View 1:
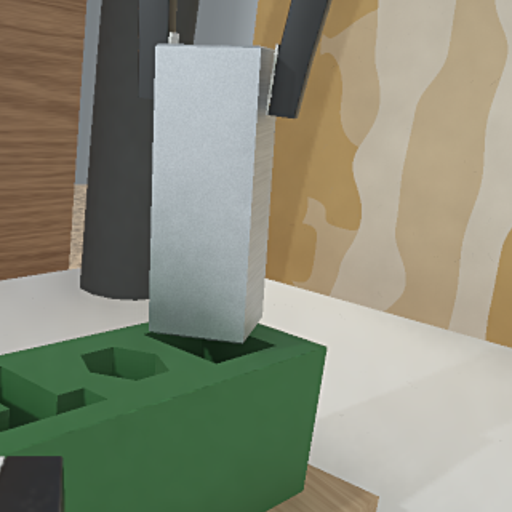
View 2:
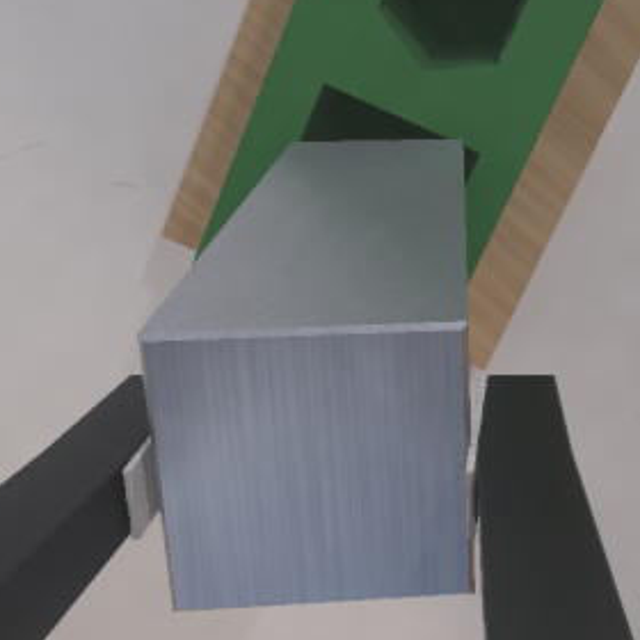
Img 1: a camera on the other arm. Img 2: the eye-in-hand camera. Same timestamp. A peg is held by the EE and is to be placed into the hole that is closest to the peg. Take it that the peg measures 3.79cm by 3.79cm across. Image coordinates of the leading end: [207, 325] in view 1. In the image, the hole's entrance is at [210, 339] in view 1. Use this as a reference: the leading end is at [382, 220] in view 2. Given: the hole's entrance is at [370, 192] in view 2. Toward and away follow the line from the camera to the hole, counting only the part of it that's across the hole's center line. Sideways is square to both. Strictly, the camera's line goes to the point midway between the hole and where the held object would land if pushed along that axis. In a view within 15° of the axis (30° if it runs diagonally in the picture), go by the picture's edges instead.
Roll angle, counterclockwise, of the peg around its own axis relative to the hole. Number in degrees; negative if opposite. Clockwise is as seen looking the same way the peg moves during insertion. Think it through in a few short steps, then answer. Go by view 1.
Across its leading end, its midline runs from [164, 320] to [251, 330]
Matched to the hole, that would run from [174, 315] to [242, 335]
So it's rolled about 25° counterclockwise
Answer: 25
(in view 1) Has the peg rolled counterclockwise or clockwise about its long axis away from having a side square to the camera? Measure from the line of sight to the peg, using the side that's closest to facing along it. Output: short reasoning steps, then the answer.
Across its leading end, its midline runs from [164, 320] to [251, 330]
Square to the camera, that would run from [162, 323] to [252, 327]
So it's rolled about 14° clockwise
Answer: Clockwise
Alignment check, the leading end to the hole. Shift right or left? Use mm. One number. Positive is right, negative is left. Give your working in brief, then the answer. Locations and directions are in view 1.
Leading end at [207, 325], hole at [210, 339]
Gap along the axis ≈ 4.1 mm
Pushed straight in, it lands at [206, 334]
Its miss has a component of 4.3 px left
Scale that way ≈ 2.47 px/mm
Offset = 4.3 / 2.47 = 1.7 mm
Answer: 1.7
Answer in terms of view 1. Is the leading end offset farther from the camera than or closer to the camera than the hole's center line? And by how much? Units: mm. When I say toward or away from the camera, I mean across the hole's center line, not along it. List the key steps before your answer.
View 1: leading end at [207, 325], hole at [210, 339]
View 2: leading end at [382, 220], hole at [370, 192]
Let g be the gap along the axis, d the offset away from view 1's camera, and s the offset to the right in view 1
s ≈ -1.7 mm
In view 1 it looks 5.8 mm out along the axis: 0.95 g + 0.31 d = 5.8
In view 2 it looks 5.5 mm across the axis (right is positive): 0.7 d - 0.72 s = 5.5
Solving: g = 4.1 mm, d = 6.1 mm
Answer: Farther, 6.1 mm
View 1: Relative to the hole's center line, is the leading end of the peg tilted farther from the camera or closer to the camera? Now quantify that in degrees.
0 deg
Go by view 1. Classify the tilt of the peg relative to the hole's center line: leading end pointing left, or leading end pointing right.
Right
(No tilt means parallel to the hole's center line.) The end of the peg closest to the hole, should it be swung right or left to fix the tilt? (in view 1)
It should be swung left.
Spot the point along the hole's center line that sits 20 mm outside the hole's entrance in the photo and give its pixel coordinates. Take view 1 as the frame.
[215, 292]
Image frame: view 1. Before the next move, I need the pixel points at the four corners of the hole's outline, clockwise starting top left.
[142, 334], [204, 319], [276, 345], [216, 364]
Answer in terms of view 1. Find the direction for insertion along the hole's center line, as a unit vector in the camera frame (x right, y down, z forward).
[-0.10, 0.95, 0.29]
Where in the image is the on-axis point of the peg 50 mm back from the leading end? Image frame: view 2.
[361, 300]
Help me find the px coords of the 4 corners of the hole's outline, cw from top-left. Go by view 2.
[323, 82], [480, 153], [414, 295], [263, 231]
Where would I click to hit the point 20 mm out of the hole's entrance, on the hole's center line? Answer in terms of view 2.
[355, 217]
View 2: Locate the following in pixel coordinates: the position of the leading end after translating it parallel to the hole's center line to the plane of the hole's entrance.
[384, 215]
